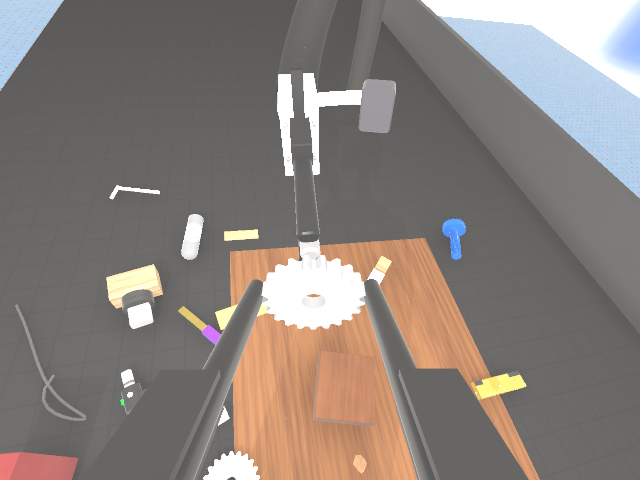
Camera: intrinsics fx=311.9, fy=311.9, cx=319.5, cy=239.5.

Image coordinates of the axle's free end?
[310, 256]

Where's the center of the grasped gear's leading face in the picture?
[313, 290]

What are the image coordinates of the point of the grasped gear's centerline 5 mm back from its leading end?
[313, 297]

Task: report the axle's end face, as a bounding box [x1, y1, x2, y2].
[303, 251, 317, 260]

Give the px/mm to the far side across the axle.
1.0

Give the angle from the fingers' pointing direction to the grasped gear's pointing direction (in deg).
27

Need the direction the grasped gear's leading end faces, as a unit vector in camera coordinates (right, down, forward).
[-0.02, -0.68, 0.74]

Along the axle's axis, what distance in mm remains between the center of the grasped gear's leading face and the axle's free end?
23.7 mm

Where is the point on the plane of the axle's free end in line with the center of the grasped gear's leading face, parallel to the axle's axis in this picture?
[311, 258]

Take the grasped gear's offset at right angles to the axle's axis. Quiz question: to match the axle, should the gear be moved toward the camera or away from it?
Toward it

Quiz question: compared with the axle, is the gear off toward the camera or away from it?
Away from it

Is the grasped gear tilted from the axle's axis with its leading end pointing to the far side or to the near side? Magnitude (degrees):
5° to the far side

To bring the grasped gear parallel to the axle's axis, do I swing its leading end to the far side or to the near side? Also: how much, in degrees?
5° to the near side

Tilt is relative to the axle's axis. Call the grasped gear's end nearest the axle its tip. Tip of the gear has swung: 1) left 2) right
2

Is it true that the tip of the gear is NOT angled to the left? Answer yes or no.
yes
